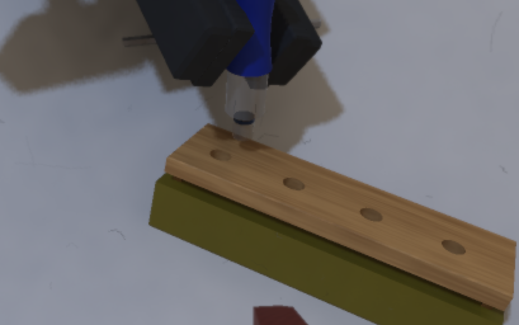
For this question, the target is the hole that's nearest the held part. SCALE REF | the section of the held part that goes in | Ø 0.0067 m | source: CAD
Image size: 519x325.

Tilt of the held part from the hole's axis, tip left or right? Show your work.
Tip at [242, 136]
30 mm back along its center line: [250, 43]
If it were straight, that would be at [266, 42]
The difference has a component of 15.9 px left
At about 3.46 px/mm, that's 15.9 / 3.46 = 4.6 mm
Its back end leans asin(4.6 / 30) = 9° that way, so its tip points right
Answer: Right
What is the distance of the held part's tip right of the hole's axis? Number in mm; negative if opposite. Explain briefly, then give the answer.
Tip at [242, 136], hole at [220, 155]
Gap along the axis ≈ 4.9 mm
Pushed straight in, it lands at [239, 149]
Its miss has a component of 16.7 px right
Scale that way ≈ 3.1 px/mm
Offset = 16.7 / 3.1 = 5.4 mm
Answer: +5.4
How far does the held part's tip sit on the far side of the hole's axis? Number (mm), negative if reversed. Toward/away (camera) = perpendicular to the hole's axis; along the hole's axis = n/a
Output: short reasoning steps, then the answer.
Tip at [242, 136], hole at [220, 155]
Gap along the axis ≈ 4.9 mm
Pushed straight in, it lands at [239, 149]
Its miss has a component of 9.4 px away from the camera
Scale that way ≈ 1.45 px/mm
Offset = 9.4 / 1.45 = 6.5 mm
Answer: +6.5
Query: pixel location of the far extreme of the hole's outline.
[221, 150]
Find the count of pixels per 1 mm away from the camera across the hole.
1.5
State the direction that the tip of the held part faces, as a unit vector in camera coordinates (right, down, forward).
[-0.02, 0.72, 0.69]
